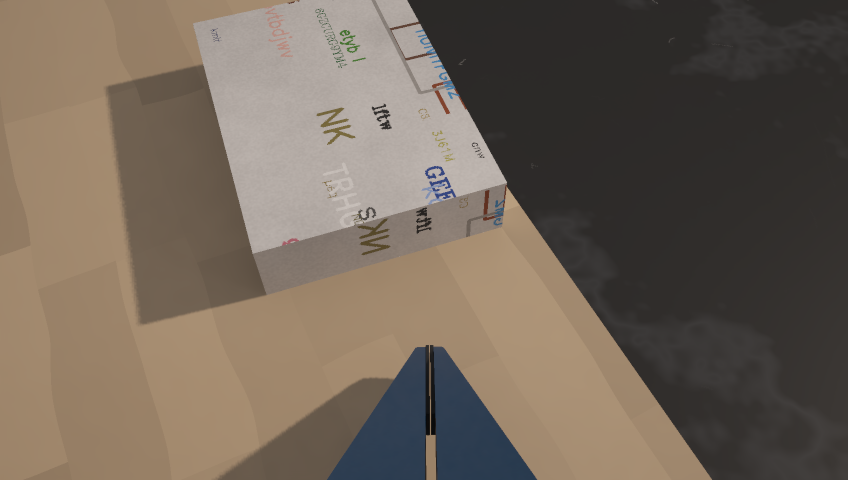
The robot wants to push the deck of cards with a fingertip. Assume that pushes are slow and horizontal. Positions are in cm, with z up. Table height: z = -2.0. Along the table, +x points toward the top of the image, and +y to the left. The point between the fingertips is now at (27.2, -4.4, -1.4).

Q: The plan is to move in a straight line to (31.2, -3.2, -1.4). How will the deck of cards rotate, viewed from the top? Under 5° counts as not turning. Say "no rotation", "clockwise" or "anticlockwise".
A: no rotation
